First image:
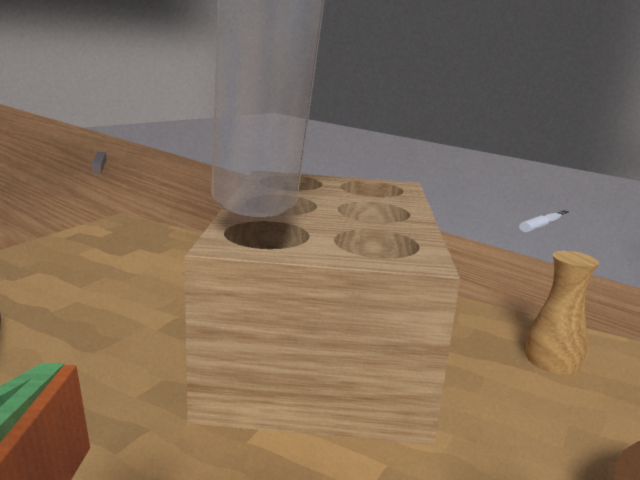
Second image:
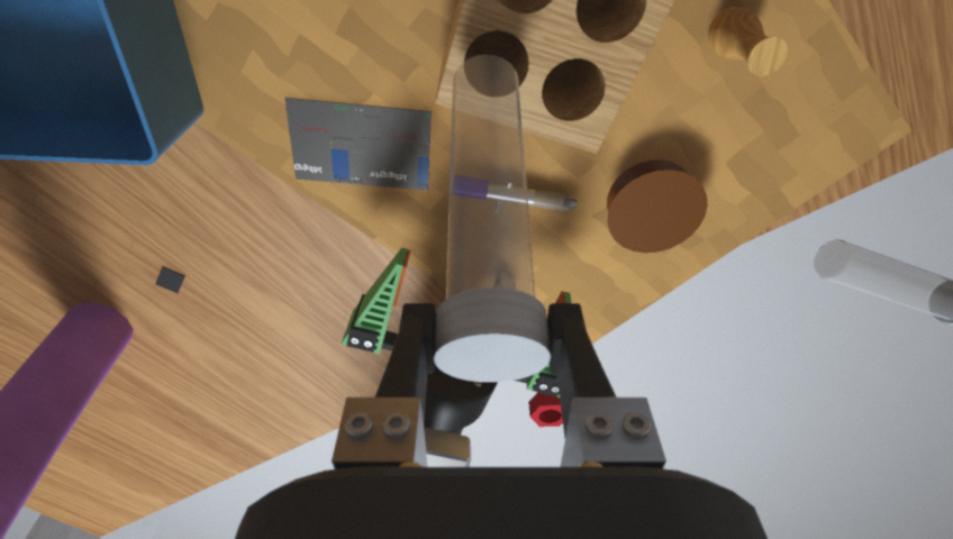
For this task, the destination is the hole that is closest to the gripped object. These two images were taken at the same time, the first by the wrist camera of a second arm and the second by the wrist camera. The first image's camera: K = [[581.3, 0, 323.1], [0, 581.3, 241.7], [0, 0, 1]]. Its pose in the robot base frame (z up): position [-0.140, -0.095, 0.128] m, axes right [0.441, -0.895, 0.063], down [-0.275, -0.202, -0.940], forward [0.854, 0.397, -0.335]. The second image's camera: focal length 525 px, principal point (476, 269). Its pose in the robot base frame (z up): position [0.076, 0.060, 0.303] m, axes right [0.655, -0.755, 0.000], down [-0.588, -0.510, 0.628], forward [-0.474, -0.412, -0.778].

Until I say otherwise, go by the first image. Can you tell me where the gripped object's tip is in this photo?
(254, 195)
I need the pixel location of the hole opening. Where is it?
(267, 234)
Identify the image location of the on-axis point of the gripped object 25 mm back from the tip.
(260, 126)
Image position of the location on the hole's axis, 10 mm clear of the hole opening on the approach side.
(267, 206)
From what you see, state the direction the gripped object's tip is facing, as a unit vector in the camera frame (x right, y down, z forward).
[-0.14, 0.80, 0.59]
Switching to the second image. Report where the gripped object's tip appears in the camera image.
(485, 82)
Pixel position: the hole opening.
(496, 65)
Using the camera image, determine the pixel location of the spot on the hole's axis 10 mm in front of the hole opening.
(497, 72)
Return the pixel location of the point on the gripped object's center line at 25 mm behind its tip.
(486, 121)
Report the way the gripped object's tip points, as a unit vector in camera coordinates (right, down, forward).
[-0.01, -0.83, 0.56]
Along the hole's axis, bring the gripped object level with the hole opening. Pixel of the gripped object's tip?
(485, 71)
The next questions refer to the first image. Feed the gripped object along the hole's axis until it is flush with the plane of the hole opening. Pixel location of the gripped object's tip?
(253, 237)
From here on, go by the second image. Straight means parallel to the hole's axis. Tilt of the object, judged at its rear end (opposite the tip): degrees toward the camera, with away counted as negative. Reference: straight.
-17°
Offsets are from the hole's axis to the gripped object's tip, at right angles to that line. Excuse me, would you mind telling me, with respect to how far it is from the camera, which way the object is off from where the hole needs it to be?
Too far from the camera
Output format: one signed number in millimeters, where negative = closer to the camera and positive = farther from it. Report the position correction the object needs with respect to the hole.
-2
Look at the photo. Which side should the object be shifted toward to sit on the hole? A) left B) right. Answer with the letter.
B
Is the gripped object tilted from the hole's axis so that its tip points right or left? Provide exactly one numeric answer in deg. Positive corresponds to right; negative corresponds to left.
+1
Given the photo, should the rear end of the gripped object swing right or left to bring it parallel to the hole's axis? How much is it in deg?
1° right
